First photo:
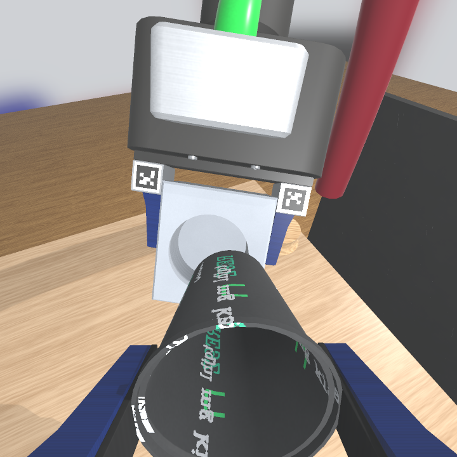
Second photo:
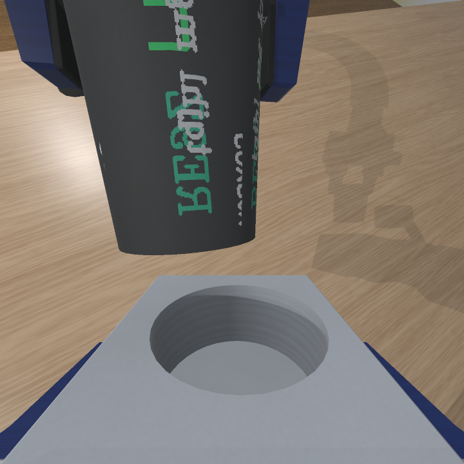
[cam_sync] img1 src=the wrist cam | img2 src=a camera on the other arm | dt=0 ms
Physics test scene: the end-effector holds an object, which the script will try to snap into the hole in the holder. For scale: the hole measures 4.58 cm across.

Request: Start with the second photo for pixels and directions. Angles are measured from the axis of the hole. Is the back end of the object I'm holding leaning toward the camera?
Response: No.

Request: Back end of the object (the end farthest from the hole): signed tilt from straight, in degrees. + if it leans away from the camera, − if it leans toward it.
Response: 4°

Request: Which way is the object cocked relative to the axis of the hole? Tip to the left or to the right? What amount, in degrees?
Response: right, 3°

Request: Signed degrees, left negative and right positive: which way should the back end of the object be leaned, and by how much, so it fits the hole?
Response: +3°

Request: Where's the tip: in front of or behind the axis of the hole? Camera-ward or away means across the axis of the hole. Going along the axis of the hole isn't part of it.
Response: behind

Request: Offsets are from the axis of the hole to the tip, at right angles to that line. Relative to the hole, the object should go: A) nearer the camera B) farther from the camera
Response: A
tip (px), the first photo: (229, 286)
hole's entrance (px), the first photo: (208, 254)
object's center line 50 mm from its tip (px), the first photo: (236, 380)
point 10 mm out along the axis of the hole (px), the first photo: (206, 260)
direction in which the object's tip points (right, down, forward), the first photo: [-0.03, -0.26, 0.97]
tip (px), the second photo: (190, 239)
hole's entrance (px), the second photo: (238, 320)
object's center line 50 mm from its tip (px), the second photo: (174, 49)
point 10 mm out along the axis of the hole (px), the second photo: (238, 286)
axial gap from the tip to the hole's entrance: 21 mm
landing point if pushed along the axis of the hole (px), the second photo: (192, 306)
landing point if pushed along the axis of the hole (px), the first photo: (230, 269)

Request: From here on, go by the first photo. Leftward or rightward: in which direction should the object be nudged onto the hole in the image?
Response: Leftward

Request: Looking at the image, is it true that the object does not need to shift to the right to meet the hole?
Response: Yes
